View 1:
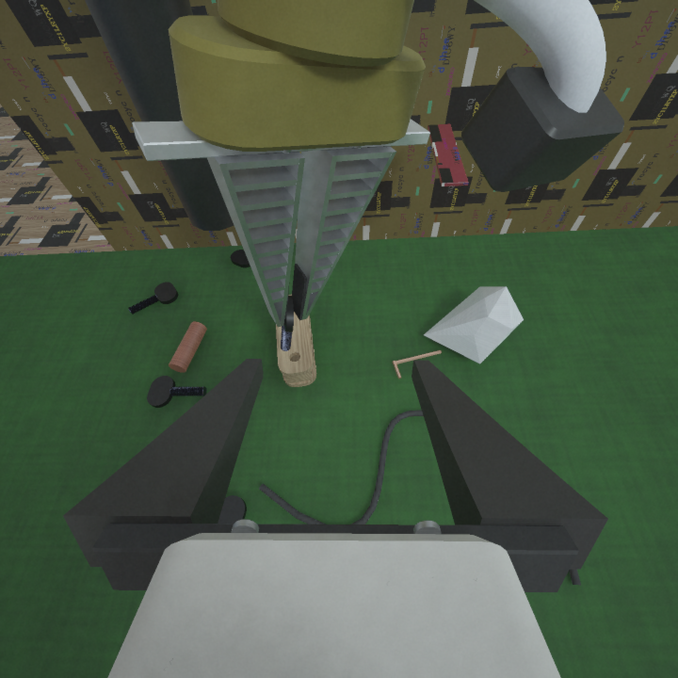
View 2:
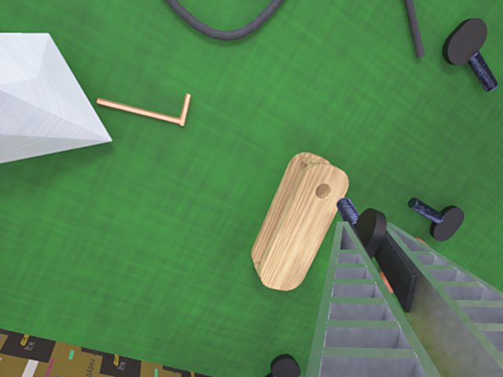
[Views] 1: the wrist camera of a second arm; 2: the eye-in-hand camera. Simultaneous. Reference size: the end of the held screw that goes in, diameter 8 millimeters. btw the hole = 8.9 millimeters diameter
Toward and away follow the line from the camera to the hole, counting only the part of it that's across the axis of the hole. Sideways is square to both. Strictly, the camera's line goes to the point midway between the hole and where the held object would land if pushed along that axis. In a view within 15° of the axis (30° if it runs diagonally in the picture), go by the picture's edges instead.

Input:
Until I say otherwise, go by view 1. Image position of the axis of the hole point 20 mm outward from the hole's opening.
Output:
x=290, y=343
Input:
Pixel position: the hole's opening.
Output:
x=294, y=356
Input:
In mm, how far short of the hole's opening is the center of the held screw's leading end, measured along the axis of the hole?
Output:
16.5 mm
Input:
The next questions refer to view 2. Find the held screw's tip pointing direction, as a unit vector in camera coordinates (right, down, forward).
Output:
[0.02, -0.36, 0.93]
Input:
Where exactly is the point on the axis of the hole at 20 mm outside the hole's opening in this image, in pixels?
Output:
x=339, y=205
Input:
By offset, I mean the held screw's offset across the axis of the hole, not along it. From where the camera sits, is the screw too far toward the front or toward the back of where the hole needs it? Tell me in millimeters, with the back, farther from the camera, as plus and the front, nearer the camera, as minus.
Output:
+4.0 mm
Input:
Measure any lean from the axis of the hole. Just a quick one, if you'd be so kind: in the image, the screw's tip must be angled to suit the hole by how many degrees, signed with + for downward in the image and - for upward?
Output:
+9°
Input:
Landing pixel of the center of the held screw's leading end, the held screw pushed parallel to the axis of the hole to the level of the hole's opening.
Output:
x=330, y=192
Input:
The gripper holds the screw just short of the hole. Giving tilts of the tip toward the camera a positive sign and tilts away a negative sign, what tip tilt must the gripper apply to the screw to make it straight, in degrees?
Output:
+12°
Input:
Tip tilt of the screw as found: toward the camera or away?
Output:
As found, the tip is tilted 12° away from the camera.
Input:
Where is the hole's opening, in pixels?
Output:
x=323, y=191
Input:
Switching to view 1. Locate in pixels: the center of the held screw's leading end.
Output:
x=285, y=347
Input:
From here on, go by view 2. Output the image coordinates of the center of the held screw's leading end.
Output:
x=343, y=204
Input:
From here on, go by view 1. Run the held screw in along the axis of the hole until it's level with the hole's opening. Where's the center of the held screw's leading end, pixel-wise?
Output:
x=289, y=358
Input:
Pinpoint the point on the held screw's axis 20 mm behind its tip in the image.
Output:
x=287, y=330
